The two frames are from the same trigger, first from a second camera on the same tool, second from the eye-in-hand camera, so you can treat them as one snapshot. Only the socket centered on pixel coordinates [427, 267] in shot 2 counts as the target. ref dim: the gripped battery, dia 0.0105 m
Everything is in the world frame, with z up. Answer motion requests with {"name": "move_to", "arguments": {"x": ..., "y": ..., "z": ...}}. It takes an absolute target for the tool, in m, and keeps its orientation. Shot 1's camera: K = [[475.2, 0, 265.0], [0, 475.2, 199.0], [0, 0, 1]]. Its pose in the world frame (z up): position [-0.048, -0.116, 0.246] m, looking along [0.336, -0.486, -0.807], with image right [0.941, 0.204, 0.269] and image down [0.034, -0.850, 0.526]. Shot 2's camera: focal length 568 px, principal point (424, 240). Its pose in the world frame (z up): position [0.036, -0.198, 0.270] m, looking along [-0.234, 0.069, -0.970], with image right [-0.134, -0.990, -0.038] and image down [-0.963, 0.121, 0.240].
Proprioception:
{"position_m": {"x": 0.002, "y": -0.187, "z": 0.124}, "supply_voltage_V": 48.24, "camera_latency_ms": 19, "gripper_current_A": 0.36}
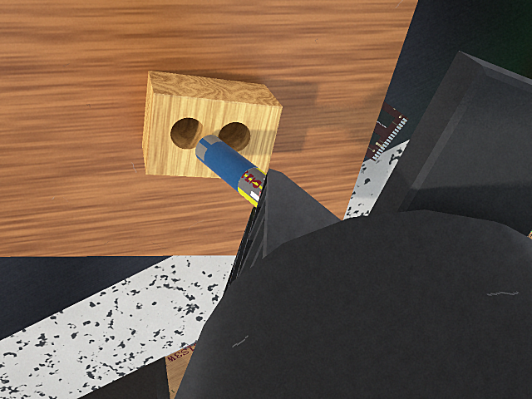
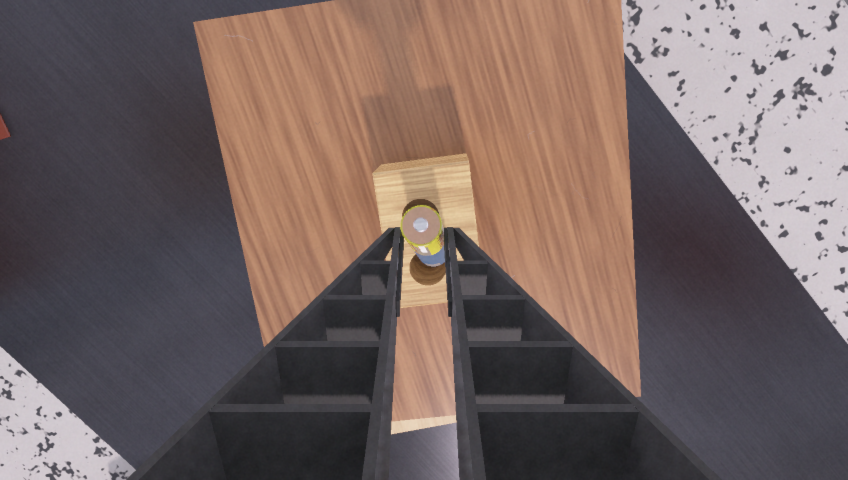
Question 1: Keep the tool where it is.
{"name": "move_to", "arguments": {"x": 0.002, "y": -0.187, "z": 0.124}}

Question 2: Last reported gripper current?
0.36 A
